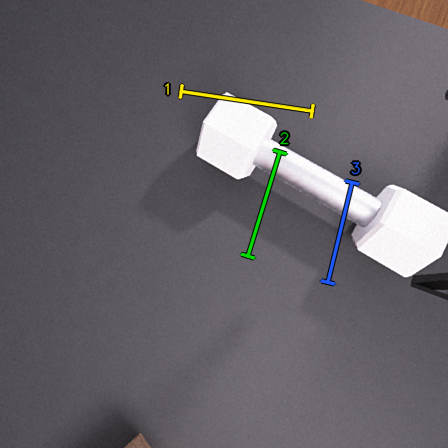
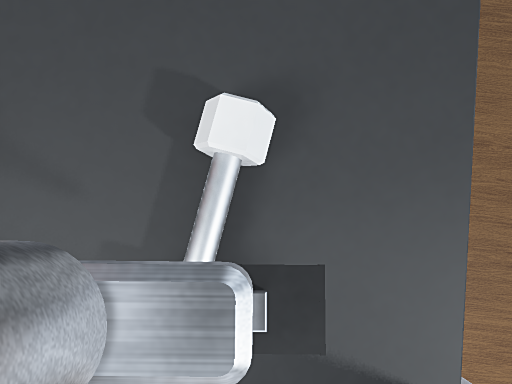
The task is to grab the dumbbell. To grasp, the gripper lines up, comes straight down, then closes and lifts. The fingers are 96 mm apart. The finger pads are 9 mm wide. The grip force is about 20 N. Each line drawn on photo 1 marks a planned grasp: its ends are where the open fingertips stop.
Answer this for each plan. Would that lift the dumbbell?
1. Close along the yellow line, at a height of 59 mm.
No.
